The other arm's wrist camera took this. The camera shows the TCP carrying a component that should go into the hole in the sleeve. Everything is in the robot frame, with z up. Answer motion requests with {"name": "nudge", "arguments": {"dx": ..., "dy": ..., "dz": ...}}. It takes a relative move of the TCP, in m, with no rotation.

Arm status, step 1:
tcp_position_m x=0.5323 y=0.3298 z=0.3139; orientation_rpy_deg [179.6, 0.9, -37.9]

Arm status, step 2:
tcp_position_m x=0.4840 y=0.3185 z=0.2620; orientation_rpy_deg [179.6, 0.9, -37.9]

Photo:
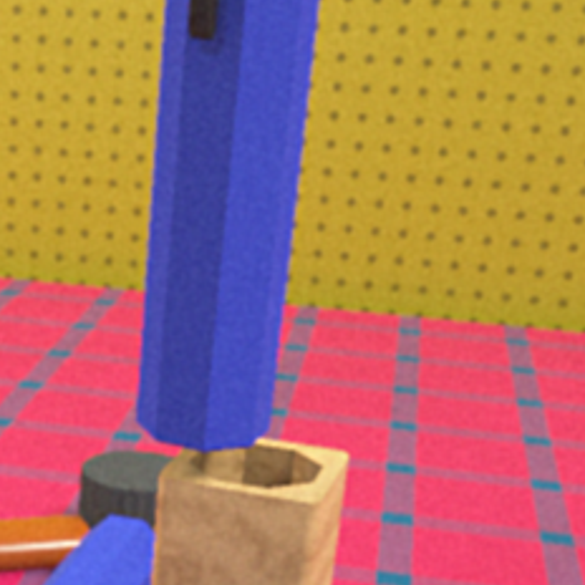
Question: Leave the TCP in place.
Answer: {"name": "nudge", "arguments": {"dx": 0.0000, "dy": 0.0000, "dz": 0.0000}}
